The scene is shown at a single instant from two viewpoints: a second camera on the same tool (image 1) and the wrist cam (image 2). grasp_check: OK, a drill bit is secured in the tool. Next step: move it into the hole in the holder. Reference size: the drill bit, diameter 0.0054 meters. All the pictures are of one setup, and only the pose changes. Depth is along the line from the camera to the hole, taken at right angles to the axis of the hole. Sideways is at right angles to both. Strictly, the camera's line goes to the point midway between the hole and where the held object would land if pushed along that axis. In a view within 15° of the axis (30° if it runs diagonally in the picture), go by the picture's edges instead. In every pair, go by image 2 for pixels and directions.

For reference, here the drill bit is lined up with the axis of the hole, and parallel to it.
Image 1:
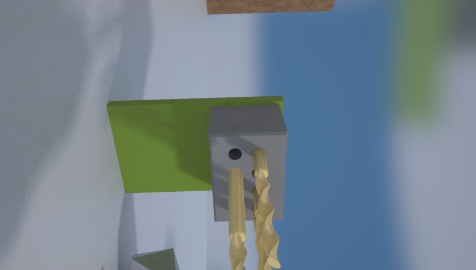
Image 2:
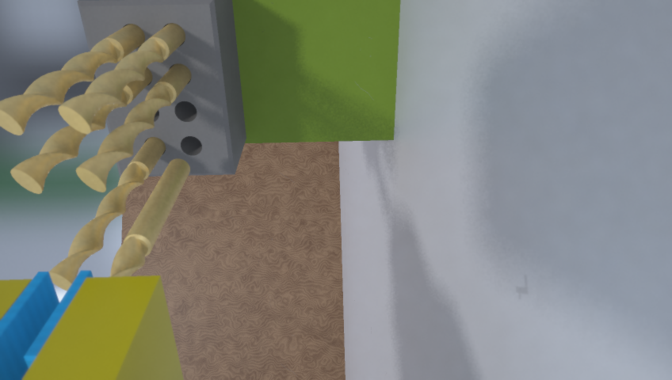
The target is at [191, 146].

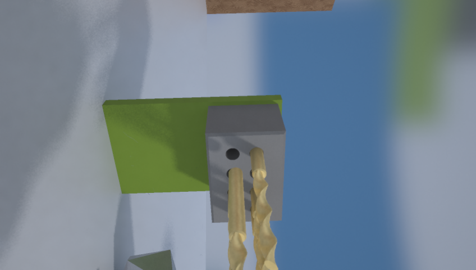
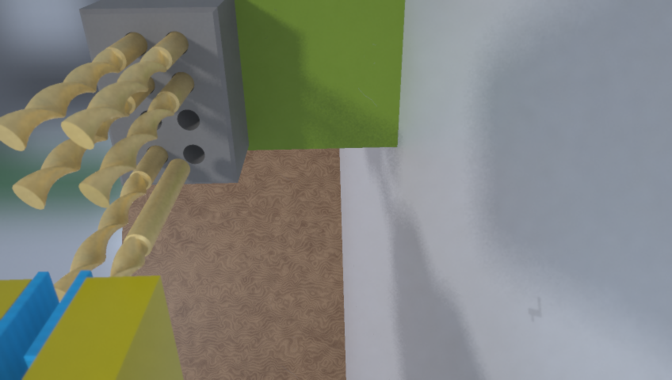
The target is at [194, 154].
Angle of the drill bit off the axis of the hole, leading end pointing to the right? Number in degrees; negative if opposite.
0
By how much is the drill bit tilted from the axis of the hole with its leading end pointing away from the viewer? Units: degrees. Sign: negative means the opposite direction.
0
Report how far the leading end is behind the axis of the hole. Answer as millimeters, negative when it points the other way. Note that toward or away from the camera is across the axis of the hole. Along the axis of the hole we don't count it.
-0.7
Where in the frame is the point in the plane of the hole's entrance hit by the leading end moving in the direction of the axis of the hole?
[189, 149]

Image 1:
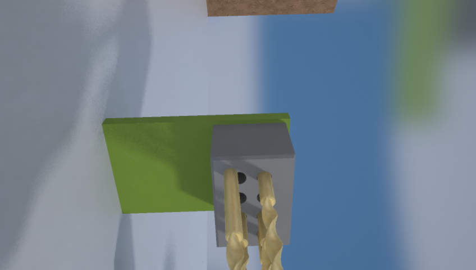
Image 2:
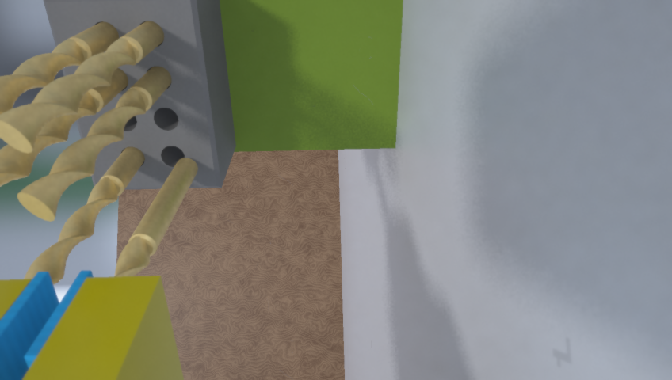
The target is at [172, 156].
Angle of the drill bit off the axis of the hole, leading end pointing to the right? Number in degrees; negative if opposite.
+1
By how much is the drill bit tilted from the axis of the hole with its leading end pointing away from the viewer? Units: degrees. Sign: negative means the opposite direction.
-1
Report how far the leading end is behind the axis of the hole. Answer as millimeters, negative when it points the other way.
+0.5
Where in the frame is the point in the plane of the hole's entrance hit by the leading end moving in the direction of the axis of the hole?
[187, 166]
